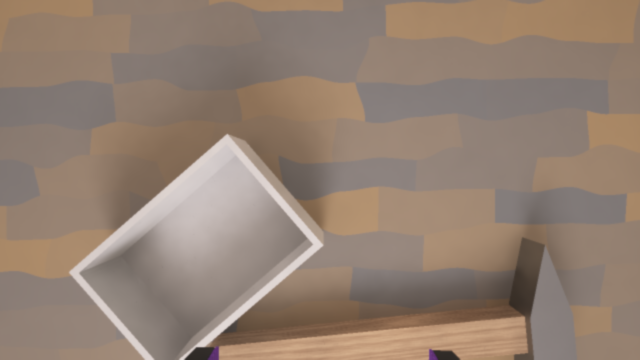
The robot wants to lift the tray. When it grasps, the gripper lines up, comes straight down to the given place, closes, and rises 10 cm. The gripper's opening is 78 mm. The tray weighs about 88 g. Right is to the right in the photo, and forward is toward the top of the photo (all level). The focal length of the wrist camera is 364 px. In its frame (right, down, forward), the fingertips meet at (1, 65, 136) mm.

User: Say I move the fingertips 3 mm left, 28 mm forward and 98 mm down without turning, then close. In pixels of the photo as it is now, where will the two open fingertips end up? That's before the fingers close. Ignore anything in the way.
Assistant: (258, 233) and (379, 234)

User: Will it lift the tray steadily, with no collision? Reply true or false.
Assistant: true

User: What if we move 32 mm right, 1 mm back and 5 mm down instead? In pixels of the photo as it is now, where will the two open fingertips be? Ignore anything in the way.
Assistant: (306, 351) and (510, 353)

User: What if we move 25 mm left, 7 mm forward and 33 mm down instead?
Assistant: (187, 302) and (354, 304)

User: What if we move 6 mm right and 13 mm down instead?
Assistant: (242, 337) and (434, 339)

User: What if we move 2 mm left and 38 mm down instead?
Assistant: (237, 313) and (401, 315)
